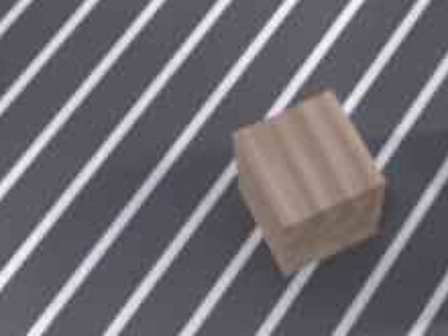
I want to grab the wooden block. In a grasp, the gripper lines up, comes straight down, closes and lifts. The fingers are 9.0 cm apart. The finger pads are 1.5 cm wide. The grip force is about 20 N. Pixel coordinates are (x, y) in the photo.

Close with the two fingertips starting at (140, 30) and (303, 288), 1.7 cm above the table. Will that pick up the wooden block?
No.
